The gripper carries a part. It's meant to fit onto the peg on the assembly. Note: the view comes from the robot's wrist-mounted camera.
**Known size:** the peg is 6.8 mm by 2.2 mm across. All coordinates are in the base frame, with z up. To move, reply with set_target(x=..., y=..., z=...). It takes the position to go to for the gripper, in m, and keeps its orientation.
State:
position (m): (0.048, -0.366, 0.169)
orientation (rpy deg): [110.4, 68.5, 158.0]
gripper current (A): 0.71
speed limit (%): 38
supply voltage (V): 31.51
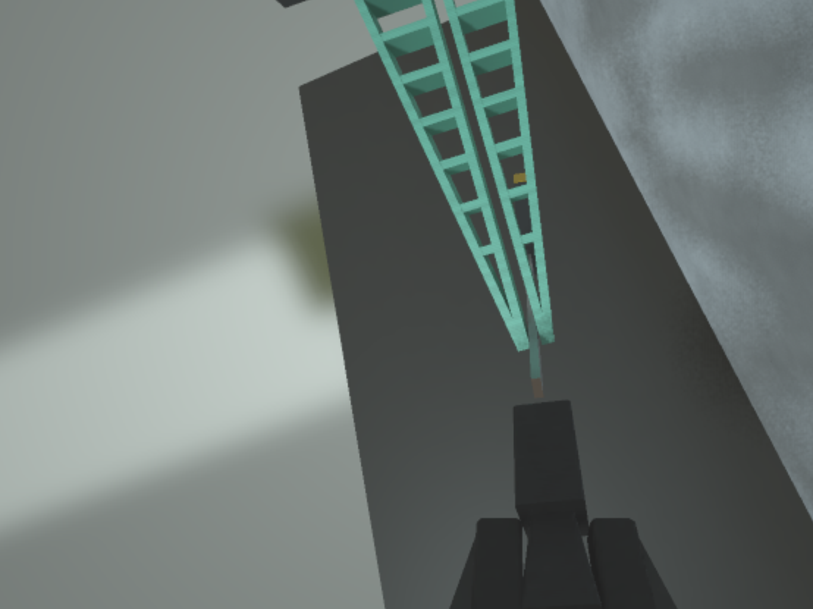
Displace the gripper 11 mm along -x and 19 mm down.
set_target(x=0.037, y=-0.366, z=0.150)
